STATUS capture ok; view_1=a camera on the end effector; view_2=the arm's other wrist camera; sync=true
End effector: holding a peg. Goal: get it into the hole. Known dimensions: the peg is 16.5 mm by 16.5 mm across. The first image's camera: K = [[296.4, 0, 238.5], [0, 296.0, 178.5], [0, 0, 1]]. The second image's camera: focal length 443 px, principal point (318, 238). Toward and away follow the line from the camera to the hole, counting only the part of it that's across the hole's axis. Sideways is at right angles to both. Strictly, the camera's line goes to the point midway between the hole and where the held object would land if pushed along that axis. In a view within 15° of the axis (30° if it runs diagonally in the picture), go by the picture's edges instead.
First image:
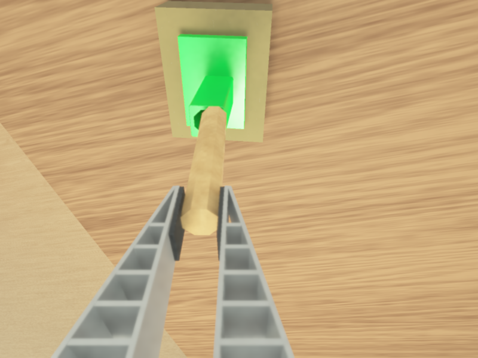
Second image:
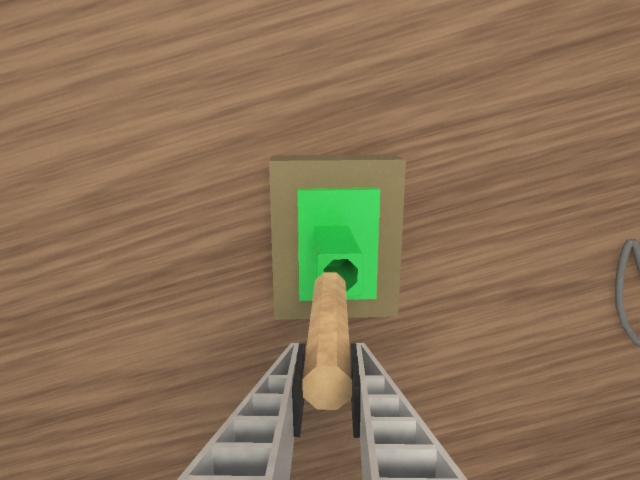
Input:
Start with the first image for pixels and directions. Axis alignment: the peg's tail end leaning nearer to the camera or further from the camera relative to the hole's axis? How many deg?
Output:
0.0°

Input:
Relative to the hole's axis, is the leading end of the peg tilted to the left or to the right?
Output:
Left

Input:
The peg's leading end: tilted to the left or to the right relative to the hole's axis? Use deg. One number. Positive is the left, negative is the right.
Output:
5.5

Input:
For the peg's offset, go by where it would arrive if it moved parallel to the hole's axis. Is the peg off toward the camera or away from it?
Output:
toward

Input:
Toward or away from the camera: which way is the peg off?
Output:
Toward the camera
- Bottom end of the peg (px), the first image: (214, 117)
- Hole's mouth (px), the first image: (207, 122)
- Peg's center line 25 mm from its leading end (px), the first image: (211, 136)
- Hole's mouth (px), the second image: (340, 275)
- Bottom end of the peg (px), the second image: (330, 286)
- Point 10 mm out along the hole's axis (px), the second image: (342, 282)
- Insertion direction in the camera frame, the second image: [-0.05, -0.28, 0.96]
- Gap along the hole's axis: 2.7 mm
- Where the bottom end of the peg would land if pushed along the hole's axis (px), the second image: (329, 284)
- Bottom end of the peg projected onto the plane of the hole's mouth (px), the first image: (215, 115)

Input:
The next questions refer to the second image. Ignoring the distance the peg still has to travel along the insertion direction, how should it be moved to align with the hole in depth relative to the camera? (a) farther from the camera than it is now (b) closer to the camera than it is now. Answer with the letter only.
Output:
b

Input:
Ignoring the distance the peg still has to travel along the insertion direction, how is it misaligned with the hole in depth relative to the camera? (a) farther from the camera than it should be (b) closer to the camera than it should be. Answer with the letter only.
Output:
a
